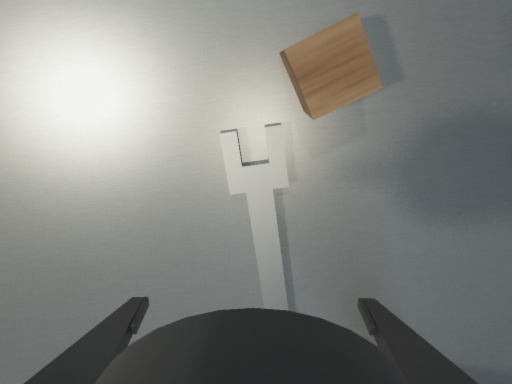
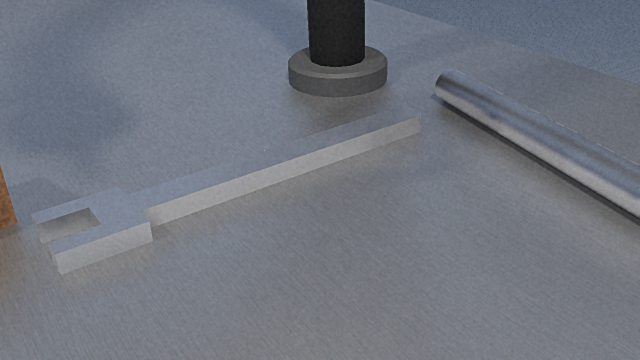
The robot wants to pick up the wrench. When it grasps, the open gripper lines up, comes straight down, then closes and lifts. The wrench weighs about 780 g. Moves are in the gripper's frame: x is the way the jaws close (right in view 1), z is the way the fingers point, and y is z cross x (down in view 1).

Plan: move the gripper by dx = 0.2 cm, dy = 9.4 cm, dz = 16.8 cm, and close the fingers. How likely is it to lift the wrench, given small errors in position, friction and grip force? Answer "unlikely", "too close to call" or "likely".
likely

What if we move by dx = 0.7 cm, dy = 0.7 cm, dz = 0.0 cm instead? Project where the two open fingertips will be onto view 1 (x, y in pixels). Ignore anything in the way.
(167, 314) and (372, 315)

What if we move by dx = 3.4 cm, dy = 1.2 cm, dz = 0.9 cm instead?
(236, 311) and (426, 312)

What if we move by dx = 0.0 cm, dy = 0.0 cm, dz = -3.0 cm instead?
(121, 362) and (384, 363)

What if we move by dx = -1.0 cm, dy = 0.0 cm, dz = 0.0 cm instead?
(123, 300) and (332, 301)

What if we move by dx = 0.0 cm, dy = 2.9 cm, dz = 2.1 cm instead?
(167, 322) and (338, 323)

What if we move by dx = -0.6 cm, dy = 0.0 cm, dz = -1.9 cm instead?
(116, 336) and (357, 337)
